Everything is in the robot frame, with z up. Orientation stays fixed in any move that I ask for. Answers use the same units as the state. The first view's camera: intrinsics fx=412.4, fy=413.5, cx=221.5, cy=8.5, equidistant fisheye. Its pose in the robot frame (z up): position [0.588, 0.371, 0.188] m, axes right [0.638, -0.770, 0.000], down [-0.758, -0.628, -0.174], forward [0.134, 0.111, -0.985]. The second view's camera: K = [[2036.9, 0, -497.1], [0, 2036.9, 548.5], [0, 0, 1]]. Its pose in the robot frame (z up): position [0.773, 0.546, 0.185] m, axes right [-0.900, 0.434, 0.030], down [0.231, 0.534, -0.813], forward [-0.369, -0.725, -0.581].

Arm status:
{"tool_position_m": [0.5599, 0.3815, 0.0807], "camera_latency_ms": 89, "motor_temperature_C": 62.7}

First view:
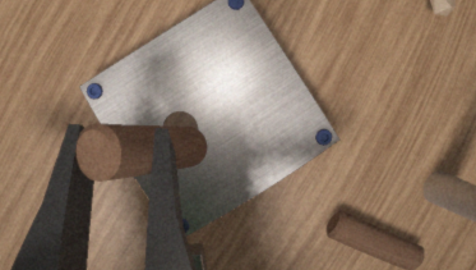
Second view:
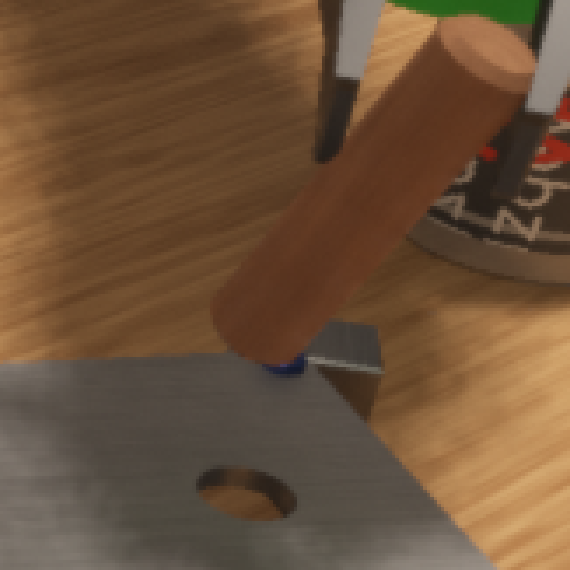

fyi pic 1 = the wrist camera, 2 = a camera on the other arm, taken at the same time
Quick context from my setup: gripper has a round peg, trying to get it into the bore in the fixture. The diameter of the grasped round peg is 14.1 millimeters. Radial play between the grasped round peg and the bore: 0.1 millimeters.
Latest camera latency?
89 ms
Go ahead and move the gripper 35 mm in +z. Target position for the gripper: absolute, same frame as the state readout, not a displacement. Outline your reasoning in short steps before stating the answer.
Now at [0.5599, 0.3815, 0.0807]
Move by [0.0000, 0.0000, 0.0350]
x: 0.5599 + 0.0000 = 0.5599
y: 0.3815 + 0.0000 = 0.3815
z: 0.0807 + 0.0350 = 0.1157
Final answer: [0.5599, 0.3815, 0.1157]
